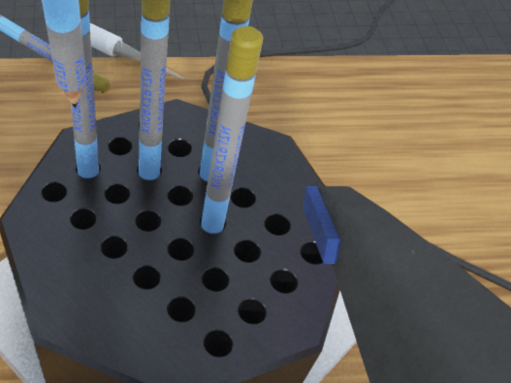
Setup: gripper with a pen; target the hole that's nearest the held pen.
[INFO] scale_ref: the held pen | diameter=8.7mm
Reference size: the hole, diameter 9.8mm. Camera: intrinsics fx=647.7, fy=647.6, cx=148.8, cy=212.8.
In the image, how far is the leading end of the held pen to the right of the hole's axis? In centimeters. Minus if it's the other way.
0.1

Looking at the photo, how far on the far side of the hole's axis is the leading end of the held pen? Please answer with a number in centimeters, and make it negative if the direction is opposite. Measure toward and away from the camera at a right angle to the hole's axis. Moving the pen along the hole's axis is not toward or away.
0.0

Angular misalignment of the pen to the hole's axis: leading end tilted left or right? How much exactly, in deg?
right, 1 degree

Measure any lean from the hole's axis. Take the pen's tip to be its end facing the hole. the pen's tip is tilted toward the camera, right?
no

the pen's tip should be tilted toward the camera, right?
yes
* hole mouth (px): (83, 218)
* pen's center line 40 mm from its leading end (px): (63, 23)
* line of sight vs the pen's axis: 31 degrees
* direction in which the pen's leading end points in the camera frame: [-0.04, 0.37, 0.93]
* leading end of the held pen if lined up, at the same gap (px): (71, 107)
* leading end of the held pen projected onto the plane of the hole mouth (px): (85, 217)
